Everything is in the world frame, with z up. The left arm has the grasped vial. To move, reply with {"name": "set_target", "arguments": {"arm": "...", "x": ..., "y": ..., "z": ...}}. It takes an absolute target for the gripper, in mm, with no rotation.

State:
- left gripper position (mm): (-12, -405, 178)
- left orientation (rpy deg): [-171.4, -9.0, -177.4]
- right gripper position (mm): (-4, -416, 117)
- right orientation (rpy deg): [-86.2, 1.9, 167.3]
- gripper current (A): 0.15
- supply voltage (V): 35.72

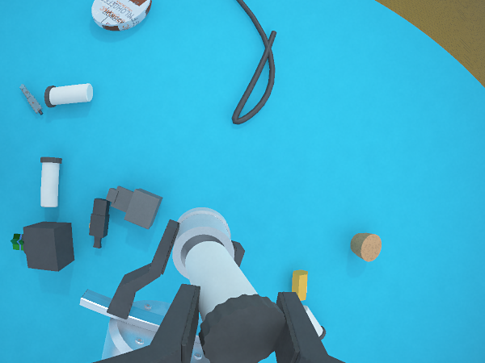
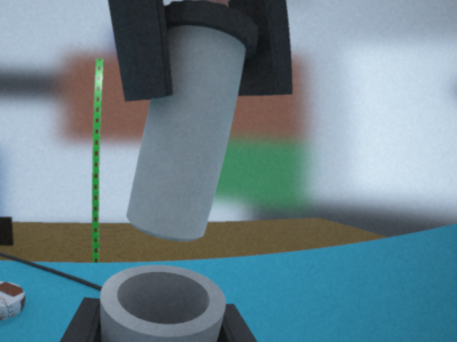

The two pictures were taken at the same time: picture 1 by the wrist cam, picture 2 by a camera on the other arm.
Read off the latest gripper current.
0.15 A

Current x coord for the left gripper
-12
